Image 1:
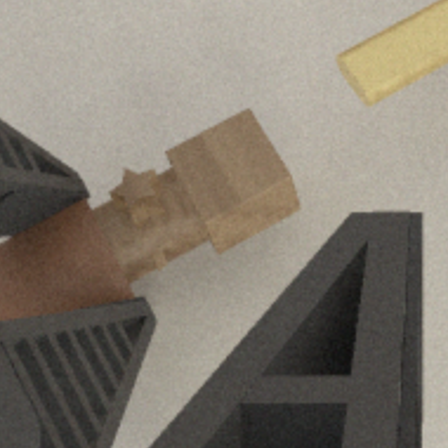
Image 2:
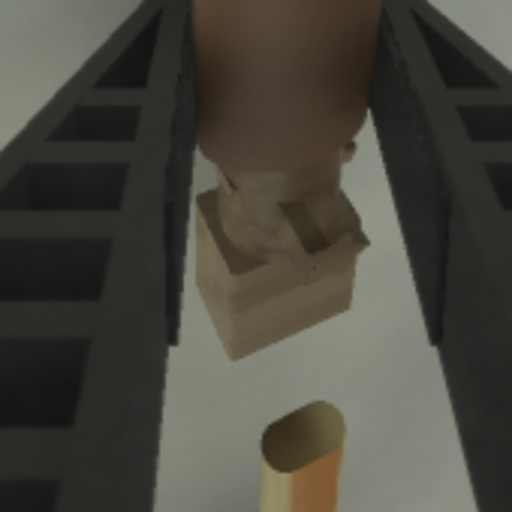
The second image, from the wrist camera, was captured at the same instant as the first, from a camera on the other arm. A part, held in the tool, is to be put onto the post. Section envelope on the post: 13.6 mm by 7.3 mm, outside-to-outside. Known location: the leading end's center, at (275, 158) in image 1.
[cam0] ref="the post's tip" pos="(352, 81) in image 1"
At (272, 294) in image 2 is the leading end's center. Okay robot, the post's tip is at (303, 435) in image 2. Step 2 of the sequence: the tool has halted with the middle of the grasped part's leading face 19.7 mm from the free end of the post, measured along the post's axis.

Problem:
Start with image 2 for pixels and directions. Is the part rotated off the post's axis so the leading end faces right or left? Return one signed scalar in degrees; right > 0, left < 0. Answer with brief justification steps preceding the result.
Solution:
Leading end at (272, 294)
50 mm back along its center line: (287, 41)
If it were straight, that would be at (280, 51)
The difference has a component of 6.7 px right
At about 8.19 px/mm, that's 6.7 / 8.19 = 0.8 mm
Its rear end leans asin(0.8 / 50) = 1° that way, so its leading end points left
=> -1

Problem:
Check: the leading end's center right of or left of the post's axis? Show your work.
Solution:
Leading end at (272, 294), post at (303, 435)
Gap along the axis ≈ 19.7 mm
Pushed straight on, it lands at (270, 366)
Its miss has a component of 36.6 px left
Scale that way ≈ 6.42 px/mm
Offset = 36.6 / 6.42 = 5.7 mm
=> left

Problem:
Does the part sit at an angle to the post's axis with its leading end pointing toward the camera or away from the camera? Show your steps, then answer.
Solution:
Leading end at (272, 294)
50 mm back along its center line: (287, 41)
If it were straight, that would be at (280, 51)
The difference has a component of 11.5 px away from the camera
At about 5.95 px/mm, that's 11.5 / 5.95 = 1.9 mm
Its rear end leans asin(1.9 / 50) = 2° that way, so its leading end points toward the camera
=> toward

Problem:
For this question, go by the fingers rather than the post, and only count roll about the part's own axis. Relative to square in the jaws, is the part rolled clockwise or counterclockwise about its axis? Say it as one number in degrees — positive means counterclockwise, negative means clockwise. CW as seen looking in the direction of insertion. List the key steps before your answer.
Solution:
Across its leading end, its midline runs from (211, 321) to (330, 269)
Square in the fingers, that would run from (206, 293) to (339, 295)
So it's rolled about 25° counterclockwise
=> 25

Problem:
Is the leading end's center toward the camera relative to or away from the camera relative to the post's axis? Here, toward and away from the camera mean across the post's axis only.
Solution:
away

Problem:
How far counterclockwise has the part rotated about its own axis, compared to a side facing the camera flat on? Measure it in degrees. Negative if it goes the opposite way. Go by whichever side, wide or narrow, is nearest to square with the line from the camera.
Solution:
30
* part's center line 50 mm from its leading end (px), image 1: (47, 280)
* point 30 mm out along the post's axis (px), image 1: (221, 153)
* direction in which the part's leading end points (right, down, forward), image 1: [0.85, -0.43, 0.28]
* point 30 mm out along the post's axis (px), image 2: (311, 322)
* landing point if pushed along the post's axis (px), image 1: (357, 112)

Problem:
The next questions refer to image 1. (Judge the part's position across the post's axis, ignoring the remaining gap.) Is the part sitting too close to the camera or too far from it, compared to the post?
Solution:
Too far

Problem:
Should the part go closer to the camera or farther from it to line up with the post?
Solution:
Closer
